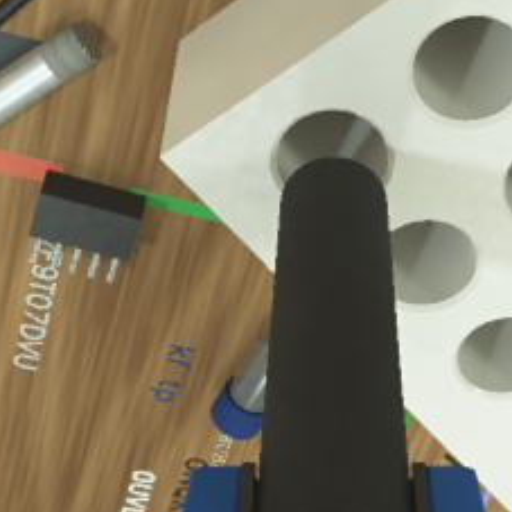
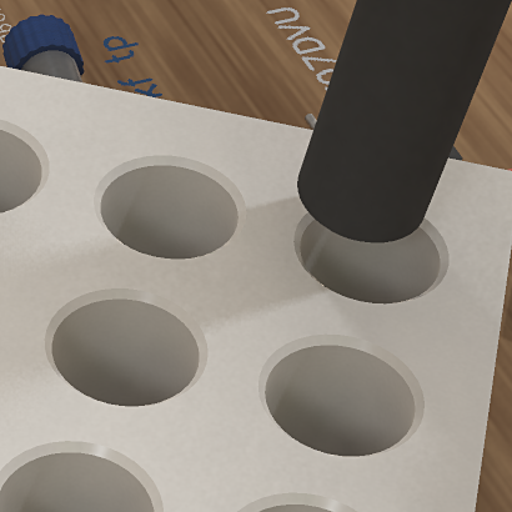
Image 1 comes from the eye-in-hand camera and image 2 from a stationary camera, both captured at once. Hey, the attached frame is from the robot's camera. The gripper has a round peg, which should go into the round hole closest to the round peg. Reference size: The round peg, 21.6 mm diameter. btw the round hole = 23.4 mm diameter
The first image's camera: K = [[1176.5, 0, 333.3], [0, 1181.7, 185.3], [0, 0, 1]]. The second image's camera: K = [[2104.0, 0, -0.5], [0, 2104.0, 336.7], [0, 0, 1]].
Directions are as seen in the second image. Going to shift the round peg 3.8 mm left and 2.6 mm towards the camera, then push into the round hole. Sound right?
Not yet. That move goes the wrong way. Tilt the round peg's rear end 5° left, pivoting on its leading end. Move the round peg 3.8 mm right and 2.6 mm towards the camera. Then push it straight in.

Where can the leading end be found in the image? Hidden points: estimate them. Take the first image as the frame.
[333, 199]

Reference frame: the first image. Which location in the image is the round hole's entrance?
[332, 162]

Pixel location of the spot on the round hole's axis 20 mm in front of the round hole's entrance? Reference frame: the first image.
[335, 218]

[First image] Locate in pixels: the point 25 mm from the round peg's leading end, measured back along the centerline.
[333, 266]

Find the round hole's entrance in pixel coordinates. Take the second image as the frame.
[371, 248]

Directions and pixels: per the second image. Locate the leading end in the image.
[358, 203]

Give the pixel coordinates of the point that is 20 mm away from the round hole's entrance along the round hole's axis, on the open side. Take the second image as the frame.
[393, 158]

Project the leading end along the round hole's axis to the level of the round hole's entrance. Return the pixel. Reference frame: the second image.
[351, 233]

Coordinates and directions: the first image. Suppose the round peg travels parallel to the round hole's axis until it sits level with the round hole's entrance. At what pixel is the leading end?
[332, 180]
